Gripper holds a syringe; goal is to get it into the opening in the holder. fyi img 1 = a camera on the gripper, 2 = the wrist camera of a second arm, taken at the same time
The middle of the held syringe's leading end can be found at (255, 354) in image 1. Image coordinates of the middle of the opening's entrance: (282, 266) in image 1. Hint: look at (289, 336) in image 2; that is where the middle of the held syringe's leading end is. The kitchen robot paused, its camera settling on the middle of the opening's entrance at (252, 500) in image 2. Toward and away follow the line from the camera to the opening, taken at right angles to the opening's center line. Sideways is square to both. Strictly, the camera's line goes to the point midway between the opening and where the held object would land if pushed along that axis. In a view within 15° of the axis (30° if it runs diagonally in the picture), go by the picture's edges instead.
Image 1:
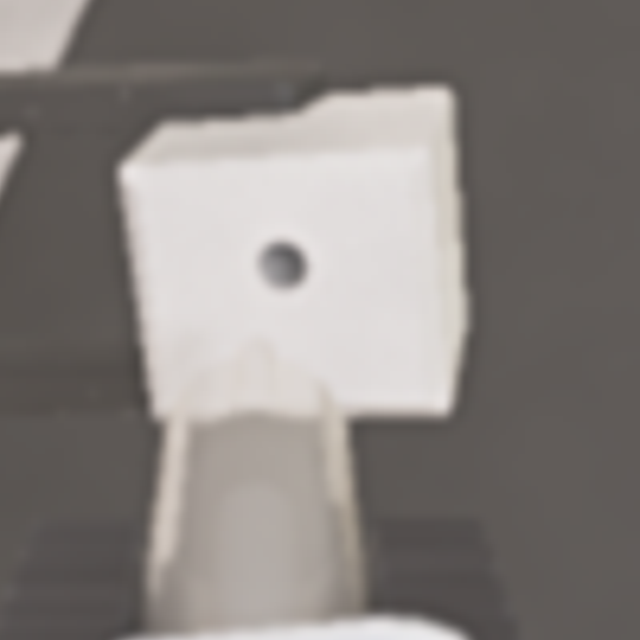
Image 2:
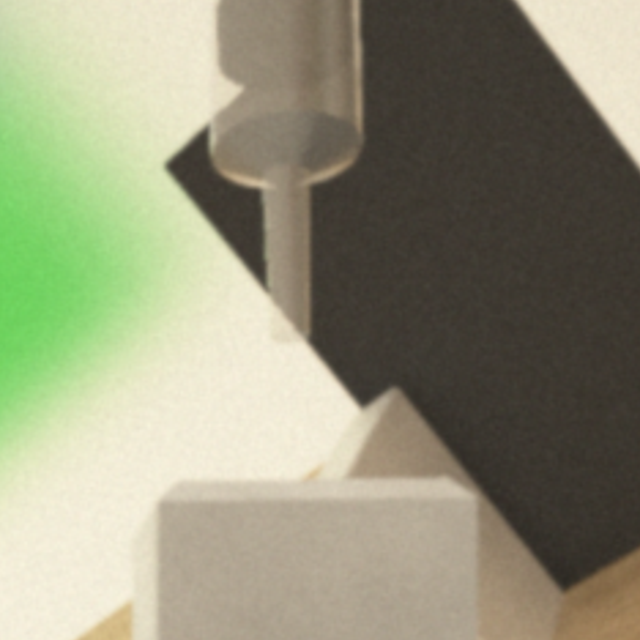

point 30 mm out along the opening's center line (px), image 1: (233, 359)
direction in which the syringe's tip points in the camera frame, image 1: [0.00, -0.37, 0.93]
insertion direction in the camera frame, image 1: [0.18, -0.37, 0.91]
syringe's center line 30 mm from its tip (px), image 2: (284, 82)
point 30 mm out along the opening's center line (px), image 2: (251, 226)
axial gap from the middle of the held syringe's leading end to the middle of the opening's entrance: 1.78 cm
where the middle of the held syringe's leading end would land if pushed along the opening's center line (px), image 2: (290, 499)
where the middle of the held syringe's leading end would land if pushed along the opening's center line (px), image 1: (282, 299)
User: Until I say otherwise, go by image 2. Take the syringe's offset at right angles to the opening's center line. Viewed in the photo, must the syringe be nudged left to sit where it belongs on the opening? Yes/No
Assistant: Yes
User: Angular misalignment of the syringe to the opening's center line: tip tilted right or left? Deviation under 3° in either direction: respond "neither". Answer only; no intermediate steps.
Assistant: neither
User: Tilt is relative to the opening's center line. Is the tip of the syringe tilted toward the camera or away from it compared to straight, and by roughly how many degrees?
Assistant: Toward the camera, 10°
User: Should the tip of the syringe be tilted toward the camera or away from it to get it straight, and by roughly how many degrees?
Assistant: Away from the camera, 10°
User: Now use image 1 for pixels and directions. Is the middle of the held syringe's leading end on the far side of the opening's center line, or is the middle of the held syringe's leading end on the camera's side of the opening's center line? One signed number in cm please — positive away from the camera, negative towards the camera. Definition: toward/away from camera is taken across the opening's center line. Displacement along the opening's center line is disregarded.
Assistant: 0.37
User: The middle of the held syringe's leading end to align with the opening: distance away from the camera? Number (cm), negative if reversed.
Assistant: -0.37
